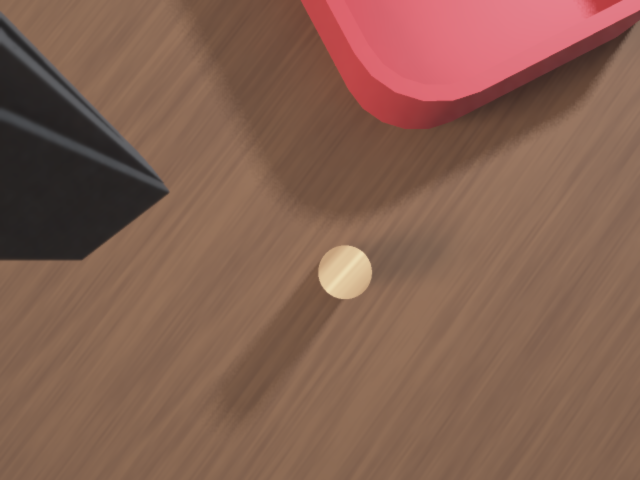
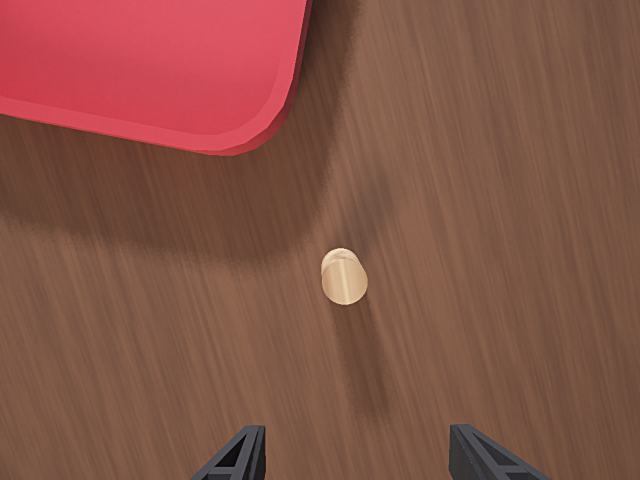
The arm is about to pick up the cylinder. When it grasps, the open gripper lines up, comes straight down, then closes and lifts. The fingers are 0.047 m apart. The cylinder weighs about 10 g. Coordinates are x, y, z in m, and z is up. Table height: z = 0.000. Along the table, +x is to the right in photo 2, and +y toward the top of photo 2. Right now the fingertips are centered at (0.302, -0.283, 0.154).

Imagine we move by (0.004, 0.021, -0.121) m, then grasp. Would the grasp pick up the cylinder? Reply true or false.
true

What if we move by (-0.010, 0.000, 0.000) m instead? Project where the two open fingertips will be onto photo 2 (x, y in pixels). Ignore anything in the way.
(228, 448) and (411, 447)

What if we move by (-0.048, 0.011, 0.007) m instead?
(60, 422) and (258, 421)

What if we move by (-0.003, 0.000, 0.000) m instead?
(254, 448) and (437, 447)

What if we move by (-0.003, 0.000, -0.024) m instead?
(265, 403) and (417, 402)

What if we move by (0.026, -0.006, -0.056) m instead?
(351, 377) and (473, 377)

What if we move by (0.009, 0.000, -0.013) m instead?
(301, 422) and (466, 421)
